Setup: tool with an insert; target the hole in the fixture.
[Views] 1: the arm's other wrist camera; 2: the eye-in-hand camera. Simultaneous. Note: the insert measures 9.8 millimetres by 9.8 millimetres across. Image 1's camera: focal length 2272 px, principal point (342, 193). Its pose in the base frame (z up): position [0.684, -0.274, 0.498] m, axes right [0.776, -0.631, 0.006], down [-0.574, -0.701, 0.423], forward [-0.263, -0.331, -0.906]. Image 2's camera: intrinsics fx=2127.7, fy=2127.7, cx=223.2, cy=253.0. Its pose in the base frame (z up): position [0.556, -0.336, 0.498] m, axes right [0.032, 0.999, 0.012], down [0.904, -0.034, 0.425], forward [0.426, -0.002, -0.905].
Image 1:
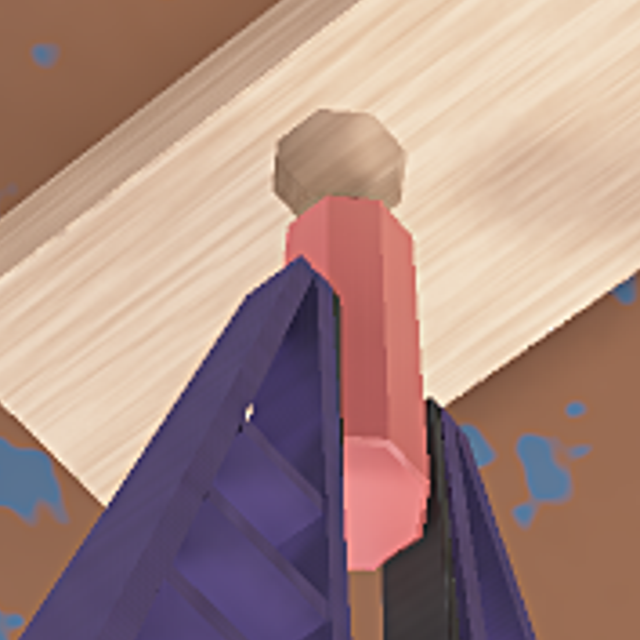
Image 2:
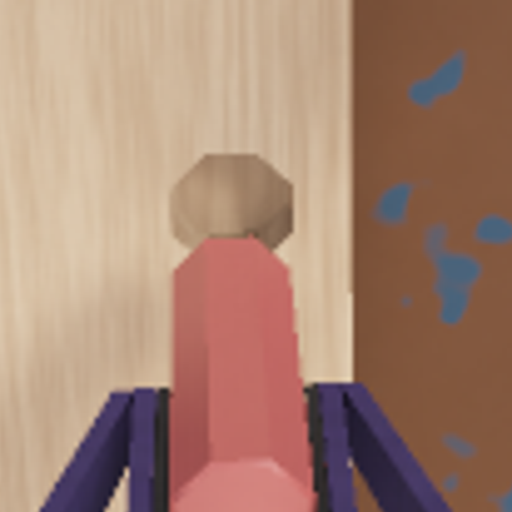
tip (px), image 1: (347, 252)
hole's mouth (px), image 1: (339, 171)
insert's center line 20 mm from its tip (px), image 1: (348, 379)
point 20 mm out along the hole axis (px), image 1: (340, 280)
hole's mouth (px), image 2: (232, 211)
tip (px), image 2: (231, 289)
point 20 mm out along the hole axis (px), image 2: (236, 311)
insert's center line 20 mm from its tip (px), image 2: (237, 407)
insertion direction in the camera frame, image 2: [-0.01, -0.43, 0.90]
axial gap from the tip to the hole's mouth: 15.1 mm
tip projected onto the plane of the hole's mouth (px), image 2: (228, 215)
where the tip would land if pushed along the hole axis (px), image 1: (346, 172)
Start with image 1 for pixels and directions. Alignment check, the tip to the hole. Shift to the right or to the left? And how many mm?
0.5 mm left
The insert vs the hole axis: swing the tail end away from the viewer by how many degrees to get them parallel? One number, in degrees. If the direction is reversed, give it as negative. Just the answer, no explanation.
0
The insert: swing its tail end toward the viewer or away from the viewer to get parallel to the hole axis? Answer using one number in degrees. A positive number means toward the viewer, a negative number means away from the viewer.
0
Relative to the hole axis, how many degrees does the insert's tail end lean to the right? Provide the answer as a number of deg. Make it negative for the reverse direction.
0
